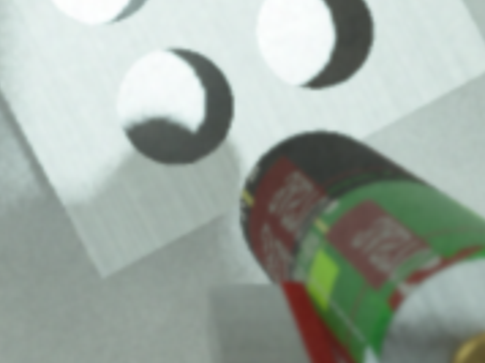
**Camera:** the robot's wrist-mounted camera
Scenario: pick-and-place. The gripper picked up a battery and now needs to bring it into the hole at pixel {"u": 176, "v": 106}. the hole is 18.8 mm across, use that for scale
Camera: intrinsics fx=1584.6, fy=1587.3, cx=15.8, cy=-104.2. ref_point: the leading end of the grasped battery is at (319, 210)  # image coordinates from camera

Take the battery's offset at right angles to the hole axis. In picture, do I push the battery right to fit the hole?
No
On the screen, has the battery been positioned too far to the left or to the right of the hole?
It has been positioned too far to the right.
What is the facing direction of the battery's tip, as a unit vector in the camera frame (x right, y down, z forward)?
[0.00, 0.02, 1.00]
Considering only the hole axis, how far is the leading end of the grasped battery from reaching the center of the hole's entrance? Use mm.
Hard to tell when looking along the axis: about 70 to 97 mm. A side view would help.
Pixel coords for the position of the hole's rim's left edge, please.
(117, 106)
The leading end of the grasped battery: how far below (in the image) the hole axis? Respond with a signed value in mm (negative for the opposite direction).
+3.9
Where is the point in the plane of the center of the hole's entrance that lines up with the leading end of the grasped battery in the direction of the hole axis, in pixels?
(229, 130)
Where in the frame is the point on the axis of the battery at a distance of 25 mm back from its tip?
(369, 257)
